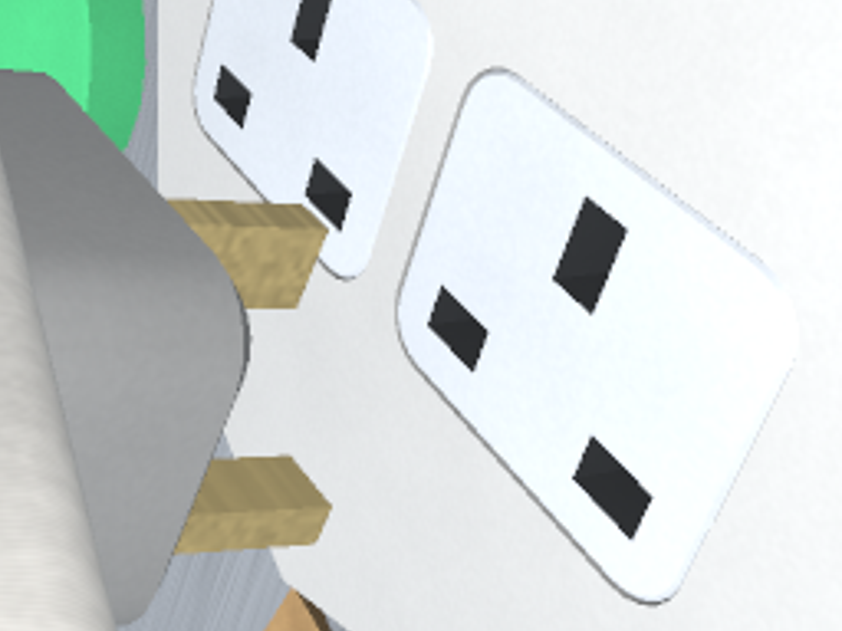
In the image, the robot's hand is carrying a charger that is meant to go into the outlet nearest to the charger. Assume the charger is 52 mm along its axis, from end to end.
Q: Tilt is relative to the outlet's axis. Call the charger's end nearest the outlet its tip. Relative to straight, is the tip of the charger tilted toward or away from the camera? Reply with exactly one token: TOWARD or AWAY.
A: AWAY
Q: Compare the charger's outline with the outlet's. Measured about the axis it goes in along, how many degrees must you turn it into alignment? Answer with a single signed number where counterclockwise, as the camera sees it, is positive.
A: -2.6 degrees
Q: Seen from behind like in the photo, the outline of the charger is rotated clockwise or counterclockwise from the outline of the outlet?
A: counterclockwise
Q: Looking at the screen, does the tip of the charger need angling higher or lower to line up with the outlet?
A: Higher
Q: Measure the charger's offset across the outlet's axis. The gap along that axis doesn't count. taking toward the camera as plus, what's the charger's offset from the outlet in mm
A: -5 mm
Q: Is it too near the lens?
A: No
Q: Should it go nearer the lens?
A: Yes
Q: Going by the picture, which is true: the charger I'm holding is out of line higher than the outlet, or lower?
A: higher
